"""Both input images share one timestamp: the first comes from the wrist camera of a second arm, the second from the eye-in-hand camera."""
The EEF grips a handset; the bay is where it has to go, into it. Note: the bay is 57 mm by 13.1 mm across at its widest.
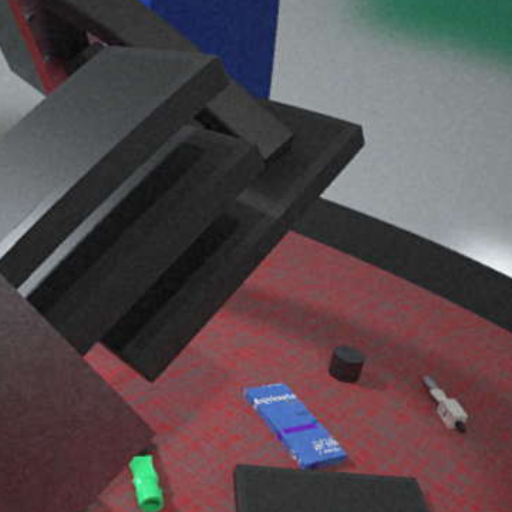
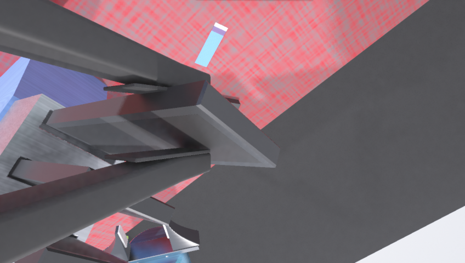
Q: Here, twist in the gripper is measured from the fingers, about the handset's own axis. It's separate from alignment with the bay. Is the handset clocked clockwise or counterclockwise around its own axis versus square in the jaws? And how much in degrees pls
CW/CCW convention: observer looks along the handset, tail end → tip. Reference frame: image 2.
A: clockwise, 29 degrees
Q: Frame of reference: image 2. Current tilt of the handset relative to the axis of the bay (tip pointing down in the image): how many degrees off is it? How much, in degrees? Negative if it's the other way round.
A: 0
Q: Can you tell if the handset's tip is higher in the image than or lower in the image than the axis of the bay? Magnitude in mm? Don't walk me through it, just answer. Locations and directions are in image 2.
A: higher, 2 mm
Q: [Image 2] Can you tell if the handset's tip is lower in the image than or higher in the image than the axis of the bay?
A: higher
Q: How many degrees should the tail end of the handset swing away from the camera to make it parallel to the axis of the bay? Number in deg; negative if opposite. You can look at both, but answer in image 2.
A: 1
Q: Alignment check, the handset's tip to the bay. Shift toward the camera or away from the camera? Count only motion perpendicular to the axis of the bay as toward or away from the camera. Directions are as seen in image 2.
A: away
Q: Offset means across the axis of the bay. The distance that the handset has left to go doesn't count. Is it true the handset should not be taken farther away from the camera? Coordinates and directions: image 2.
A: No
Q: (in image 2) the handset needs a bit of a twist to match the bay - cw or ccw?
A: cw
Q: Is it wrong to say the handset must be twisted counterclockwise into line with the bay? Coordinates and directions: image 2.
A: Yes
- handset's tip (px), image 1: (99, 341)
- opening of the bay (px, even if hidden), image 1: (81, 364)
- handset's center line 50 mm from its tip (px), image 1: (188, 245)
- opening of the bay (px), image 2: (84, 139)
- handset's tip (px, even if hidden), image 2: (89, 136)
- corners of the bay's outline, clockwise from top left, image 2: (50, 110), (121, 149), (113, 165), (39, 127)
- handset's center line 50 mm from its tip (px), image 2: (129, 134)
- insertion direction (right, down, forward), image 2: [-0.78, 0.02, 0.62]
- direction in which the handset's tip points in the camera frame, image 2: [-0.77, 0.03, 0.63]
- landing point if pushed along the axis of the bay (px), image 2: (81, 136)
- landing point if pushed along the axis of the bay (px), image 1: (79, 362)
